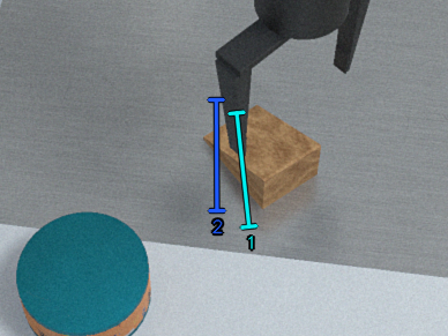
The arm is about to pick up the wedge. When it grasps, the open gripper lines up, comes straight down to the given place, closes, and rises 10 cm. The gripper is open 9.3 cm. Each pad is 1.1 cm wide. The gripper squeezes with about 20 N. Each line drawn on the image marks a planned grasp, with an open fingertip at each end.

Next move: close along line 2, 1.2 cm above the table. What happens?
It slips out of the fingers as they lift.
